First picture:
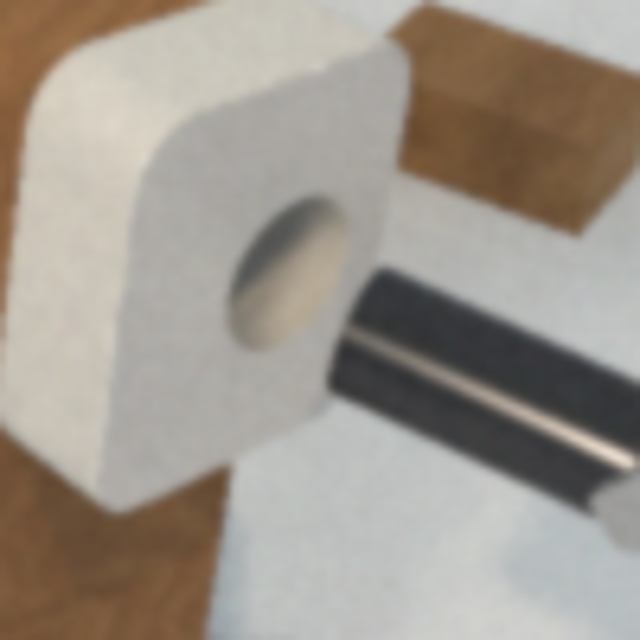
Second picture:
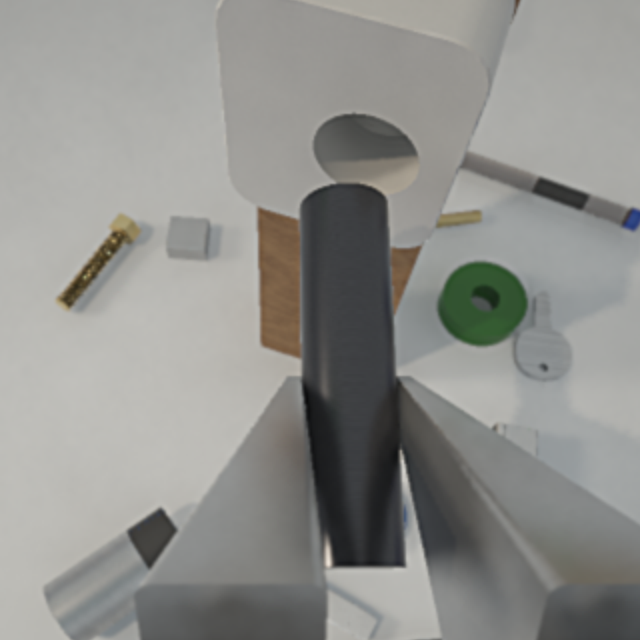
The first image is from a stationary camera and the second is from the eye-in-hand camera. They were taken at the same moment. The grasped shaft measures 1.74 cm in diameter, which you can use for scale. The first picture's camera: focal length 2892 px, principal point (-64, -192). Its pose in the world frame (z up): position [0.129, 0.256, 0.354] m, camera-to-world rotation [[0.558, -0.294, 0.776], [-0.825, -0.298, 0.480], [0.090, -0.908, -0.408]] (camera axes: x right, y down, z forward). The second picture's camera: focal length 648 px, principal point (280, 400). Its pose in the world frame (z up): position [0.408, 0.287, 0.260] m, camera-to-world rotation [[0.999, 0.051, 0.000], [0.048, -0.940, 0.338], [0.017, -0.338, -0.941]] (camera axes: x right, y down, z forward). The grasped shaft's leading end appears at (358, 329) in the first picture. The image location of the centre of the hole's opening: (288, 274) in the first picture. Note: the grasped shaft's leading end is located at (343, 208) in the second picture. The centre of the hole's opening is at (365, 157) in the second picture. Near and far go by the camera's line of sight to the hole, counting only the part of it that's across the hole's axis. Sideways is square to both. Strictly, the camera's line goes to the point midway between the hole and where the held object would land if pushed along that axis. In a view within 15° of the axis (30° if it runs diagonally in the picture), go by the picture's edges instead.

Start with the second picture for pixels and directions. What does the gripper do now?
Tilt the grasped shaft's tail end 19.3° left and 2.3° closer to the camera, pivoting on its tip. Then push it straight in.
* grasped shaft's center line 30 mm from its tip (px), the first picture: (584, 434)
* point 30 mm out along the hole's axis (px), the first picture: (468, 393)
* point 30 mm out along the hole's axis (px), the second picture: (319, 280)
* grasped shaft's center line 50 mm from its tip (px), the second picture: (351, 460)
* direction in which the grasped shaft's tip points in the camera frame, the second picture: [0.00, -0.96, 0.27]
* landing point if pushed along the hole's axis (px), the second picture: (362, 158)
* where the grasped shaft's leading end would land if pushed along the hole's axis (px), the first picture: (284, 279)
